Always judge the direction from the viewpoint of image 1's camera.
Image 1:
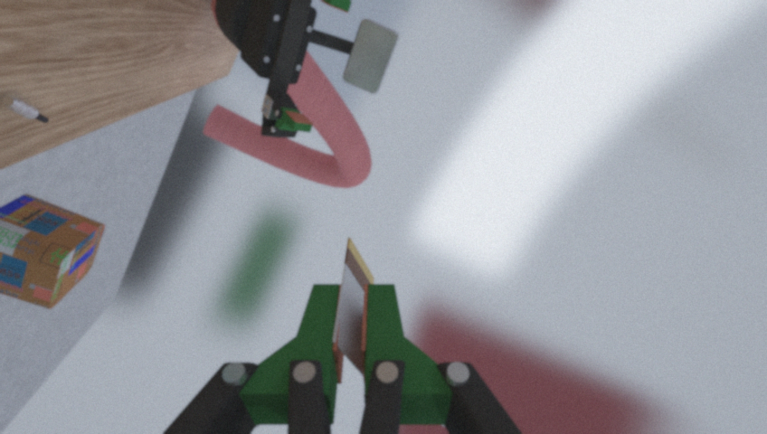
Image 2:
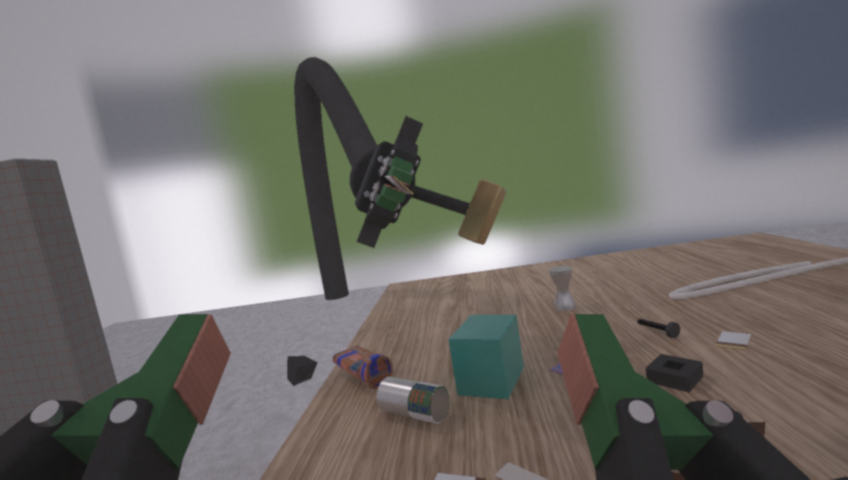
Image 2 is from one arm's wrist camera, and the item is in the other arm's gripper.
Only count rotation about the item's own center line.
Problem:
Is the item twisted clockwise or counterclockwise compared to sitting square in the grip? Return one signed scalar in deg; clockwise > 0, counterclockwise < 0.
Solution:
-20
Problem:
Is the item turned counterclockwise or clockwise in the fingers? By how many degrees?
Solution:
Counterclockwise, 20°
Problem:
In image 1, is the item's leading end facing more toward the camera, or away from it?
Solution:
Away
